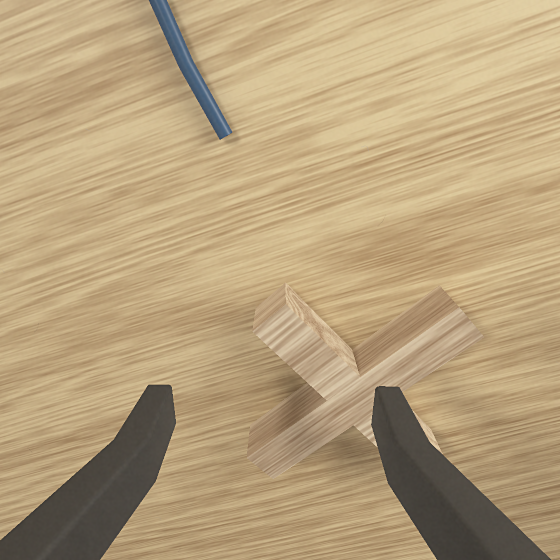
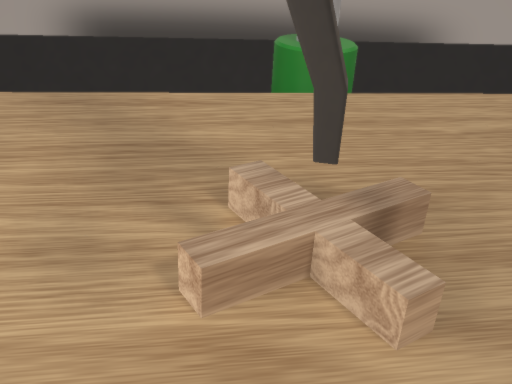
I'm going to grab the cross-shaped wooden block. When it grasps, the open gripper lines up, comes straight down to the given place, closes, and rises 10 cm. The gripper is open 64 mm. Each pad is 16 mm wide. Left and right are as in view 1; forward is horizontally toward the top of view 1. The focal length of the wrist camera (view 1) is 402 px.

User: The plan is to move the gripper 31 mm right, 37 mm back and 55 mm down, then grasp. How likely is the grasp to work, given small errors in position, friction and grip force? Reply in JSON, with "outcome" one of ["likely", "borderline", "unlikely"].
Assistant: {"outcome": "likely"}
